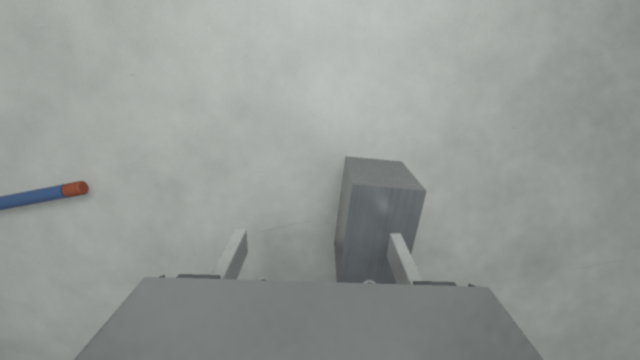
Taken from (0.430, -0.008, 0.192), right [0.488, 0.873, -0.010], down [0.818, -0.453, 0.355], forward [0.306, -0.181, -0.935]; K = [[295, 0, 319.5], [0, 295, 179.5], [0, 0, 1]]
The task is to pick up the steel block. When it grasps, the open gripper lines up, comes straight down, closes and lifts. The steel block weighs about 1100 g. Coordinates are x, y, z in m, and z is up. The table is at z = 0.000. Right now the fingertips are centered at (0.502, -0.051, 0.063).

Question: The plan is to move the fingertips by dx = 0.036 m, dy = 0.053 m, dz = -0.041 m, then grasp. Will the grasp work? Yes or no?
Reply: No

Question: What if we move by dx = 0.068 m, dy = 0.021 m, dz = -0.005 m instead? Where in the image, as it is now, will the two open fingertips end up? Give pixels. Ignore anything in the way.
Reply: (345, 308) and (468, 312)

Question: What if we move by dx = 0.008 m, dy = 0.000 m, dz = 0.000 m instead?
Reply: (256, 253) and (394, 257)

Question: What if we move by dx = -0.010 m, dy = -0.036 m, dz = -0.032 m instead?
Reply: (202, 224) and (318, 227)

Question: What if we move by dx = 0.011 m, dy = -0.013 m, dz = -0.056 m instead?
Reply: (259, 217) and (361, 220)

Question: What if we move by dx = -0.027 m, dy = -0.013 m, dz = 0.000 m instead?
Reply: (193, 210) and (340, 214)

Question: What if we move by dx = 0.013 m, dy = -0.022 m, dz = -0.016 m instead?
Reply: (235, 259) and (358, 262)

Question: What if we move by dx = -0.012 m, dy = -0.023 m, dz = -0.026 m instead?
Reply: (215, 218) and (336, 221)
